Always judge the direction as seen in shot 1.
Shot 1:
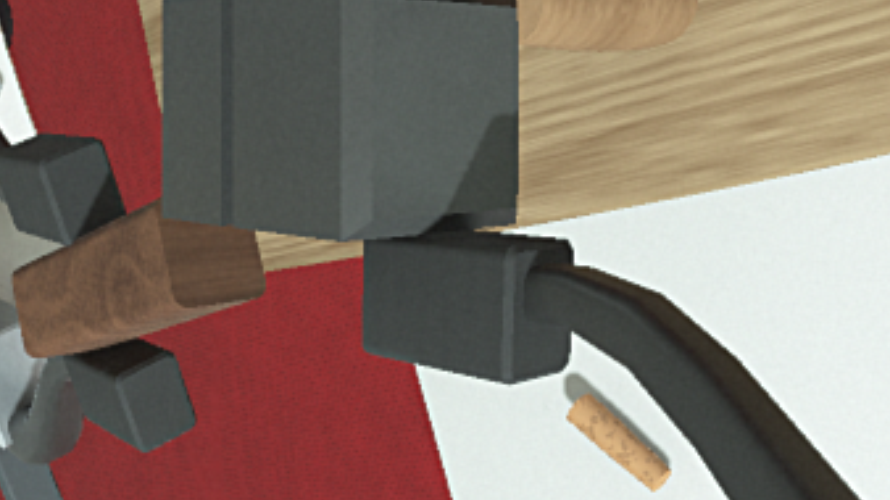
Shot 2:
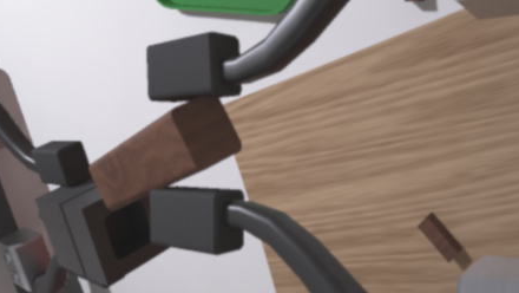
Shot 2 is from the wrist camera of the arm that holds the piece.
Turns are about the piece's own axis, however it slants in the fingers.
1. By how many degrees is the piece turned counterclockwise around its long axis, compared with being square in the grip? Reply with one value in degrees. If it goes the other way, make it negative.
-19
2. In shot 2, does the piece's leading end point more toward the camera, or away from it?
Away
